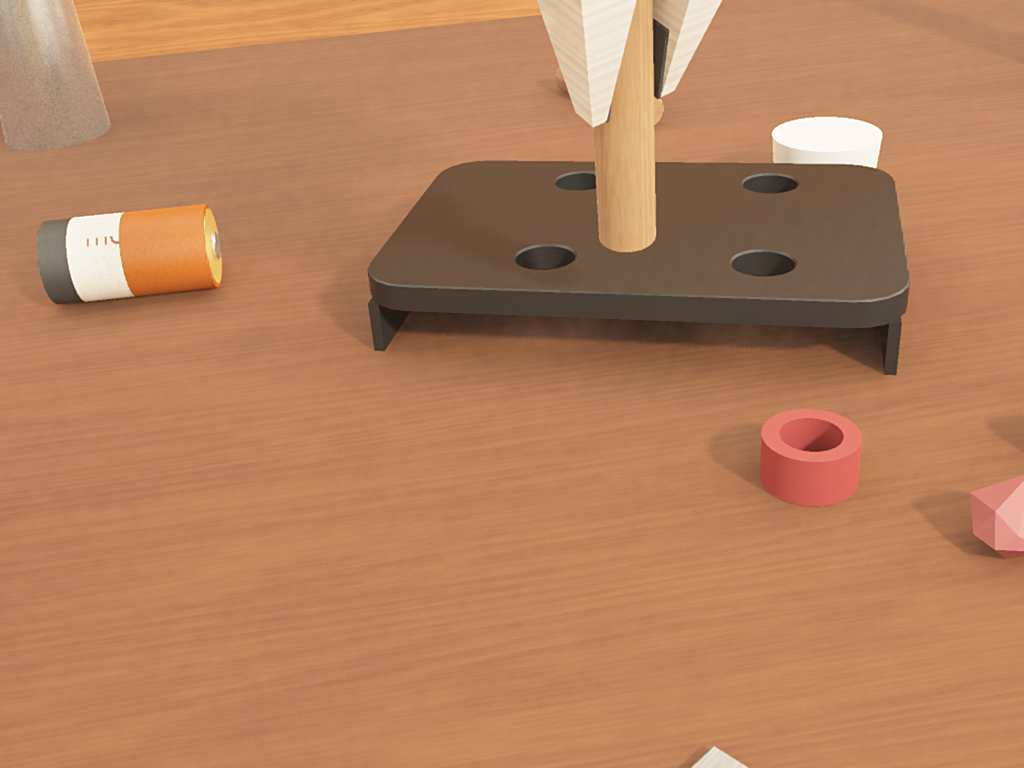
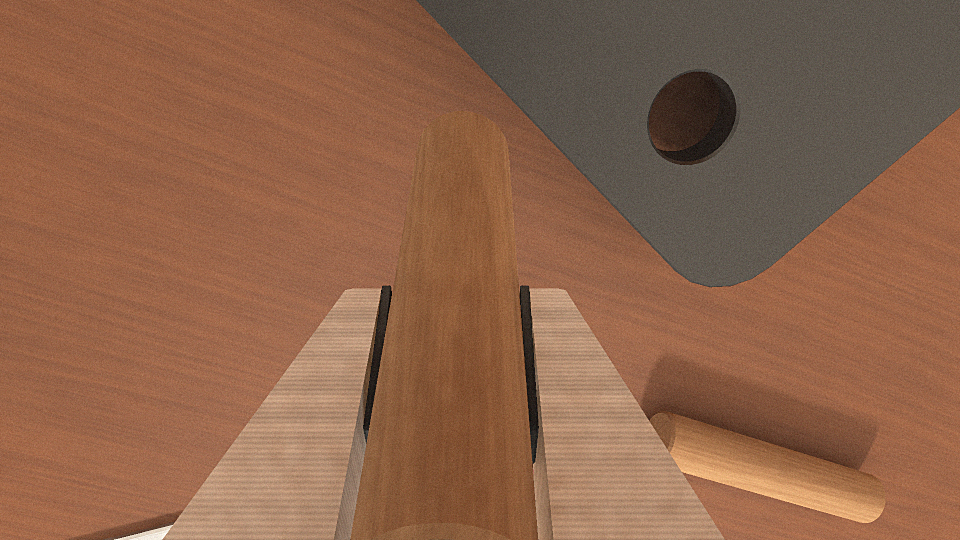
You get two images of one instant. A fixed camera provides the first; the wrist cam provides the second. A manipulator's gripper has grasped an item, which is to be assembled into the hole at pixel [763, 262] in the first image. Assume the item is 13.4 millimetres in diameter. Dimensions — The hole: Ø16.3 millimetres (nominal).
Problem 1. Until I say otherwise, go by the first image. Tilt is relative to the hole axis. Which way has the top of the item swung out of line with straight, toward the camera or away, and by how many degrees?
Toward the camera, 12°
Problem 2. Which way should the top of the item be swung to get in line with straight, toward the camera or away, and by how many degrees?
Away from the camera, 12°
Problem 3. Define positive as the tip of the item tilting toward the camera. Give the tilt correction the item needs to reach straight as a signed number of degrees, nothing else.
12
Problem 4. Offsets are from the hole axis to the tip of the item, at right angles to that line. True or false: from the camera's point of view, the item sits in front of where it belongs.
True
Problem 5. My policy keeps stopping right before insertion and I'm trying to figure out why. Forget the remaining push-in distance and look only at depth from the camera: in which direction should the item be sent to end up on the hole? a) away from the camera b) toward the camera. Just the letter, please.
a
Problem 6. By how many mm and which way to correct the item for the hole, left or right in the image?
33.5 mm right
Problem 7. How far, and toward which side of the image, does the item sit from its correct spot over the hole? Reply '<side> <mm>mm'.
left 33.5mm
